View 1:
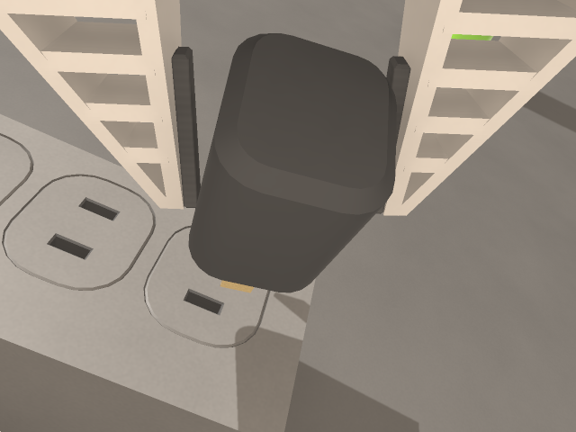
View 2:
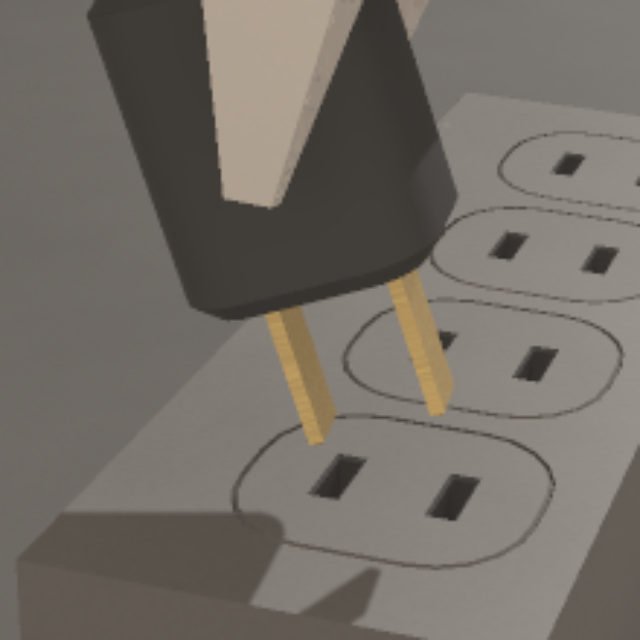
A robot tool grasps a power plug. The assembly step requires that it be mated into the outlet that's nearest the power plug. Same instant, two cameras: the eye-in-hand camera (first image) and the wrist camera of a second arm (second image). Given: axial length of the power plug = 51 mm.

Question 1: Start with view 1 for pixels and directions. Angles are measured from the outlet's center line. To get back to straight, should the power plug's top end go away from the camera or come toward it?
Away

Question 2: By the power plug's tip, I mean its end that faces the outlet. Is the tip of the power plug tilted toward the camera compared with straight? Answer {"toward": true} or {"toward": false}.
{"toward": false}

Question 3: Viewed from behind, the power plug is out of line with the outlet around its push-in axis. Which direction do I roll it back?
Clockwise

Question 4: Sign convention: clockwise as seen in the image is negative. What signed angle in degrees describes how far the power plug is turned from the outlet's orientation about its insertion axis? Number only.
11

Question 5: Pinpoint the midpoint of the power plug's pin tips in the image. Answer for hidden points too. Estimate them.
(240, 258)

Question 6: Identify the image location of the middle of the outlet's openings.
(213, 280)

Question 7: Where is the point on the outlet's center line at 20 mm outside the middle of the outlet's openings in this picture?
(241, 219)

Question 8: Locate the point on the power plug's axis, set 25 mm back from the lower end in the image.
(269, 202)

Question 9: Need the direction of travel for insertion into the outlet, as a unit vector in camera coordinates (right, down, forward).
[-0.37, 0.68, 0.63]

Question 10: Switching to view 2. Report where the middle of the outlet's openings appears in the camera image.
(395, 486)

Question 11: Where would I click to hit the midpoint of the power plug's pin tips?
(384, 418)

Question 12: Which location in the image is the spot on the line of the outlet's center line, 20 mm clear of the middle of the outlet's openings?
(398, 314)

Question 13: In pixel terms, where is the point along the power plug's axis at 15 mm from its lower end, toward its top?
(339, 283)

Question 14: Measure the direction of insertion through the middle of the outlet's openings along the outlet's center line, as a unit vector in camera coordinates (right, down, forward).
[-0.06, 0.95, 0.31]

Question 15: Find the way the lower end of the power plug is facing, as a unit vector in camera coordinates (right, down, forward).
[0.26, 0.94, 0.21]

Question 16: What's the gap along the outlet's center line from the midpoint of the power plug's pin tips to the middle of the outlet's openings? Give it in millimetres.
9.9 mm

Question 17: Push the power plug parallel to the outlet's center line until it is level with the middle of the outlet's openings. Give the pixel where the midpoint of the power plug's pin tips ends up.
(382, 503)

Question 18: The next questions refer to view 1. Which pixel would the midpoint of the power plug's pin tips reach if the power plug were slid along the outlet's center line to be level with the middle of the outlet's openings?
(226, 286)

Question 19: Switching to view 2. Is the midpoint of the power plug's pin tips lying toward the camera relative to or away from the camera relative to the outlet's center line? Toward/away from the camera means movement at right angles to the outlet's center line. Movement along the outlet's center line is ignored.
Toward

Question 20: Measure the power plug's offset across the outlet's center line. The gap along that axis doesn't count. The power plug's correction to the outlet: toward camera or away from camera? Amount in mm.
Away from camera, 3.0 mm.
